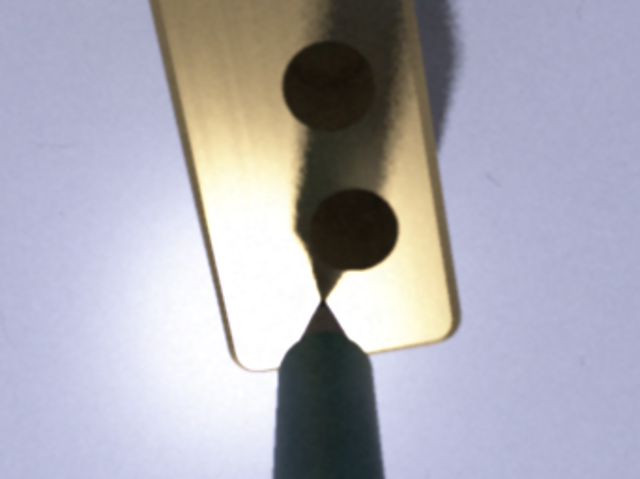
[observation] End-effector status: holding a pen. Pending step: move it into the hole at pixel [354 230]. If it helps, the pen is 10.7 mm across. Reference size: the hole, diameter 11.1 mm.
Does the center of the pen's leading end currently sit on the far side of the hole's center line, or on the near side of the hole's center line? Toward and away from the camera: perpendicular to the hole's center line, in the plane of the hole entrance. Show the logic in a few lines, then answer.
Leading end at (322, 302), hole at (354, 230)
Gap along the axis ≈ 0.1 mm
Pushed straight in, it lands at (322, 301)
Its miss has a component of 68.6 px to the far side
Scale that way ≈ 7.43 px/mm
Offset = 68.6 / 7.43 = 9.2 mm
Answer: Far side
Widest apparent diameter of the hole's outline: 90 px
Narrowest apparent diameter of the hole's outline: 84 px
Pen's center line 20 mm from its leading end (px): (325, 375)
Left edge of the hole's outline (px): (309, 233)
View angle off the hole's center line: 21 degrees
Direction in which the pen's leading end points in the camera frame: [-0.02, -0.33, 0.95]
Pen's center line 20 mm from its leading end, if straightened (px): (325, 375)
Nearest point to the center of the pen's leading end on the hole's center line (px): (354, 231)
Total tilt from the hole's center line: 0 degrees
